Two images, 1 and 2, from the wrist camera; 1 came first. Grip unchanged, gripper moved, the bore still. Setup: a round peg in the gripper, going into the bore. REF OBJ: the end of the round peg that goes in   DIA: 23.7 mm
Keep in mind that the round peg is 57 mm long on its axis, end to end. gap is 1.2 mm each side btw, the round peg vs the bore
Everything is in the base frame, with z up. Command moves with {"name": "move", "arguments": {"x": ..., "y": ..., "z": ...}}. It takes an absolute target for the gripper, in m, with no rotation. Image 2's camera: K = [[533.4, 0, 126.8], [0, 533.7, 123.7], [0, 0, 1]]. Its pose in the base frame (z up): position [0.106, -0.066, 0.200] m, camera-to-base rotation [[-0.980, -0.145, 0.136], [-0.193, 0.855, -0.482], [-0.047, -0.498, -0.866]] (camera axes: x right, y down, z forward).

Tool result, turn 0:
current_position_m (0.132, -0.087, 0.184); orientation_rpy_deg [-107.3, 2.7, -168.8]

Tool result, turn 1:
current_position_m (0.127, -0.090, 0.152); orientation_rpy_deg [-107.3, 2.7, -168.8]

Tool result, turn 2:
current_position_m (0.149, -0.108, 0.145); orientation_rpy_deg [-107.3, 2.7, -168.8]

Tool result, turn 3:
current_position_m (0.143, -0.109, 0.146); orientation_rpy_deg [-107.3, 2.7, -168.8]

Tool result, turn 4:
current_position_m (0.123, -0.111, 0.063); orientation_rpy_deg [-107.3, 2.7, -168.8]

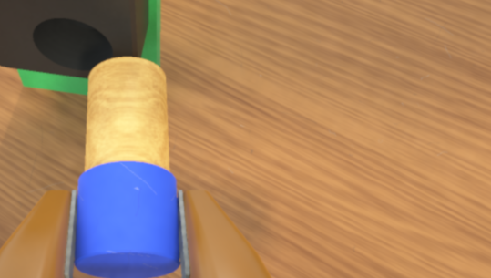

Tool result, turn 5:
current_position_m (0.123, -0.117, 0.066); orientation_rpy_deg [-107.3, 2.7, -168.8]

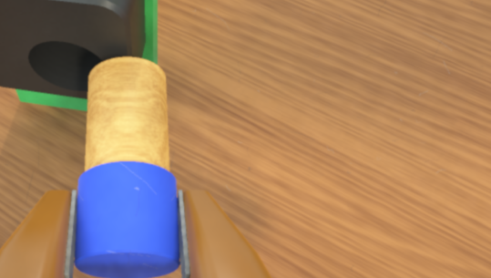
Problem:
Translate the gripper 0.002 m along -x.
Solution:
{"name": "move", "arguments": {"x": 0.121, "y": -0.117, "z": 0.066}}
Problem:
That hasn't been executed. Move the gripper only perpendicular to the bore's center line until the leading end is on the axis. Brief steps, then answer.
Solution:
Now at (0.123, -0.117, 0.066)
Move by (0.019, 0.000, -0.001)
x: 0.123 + 0.019 = 0.142
y: -0.117 + 0.000 = -0.117
z: 0.066 - 0.001 = 0.065
=> {"name": "move", "arguments": {"x": 0.142, "y": -0.117, "z": 0.065}}
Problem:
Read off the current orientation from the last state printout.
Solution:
[-107.3, 2.7, -168.8]
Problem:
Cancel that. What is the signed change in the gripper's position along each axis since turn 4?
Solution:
(0.000, -0.006, 0.003)
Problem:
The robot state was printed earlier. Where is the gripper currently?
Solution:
(0.123, -0.117, 0.066)
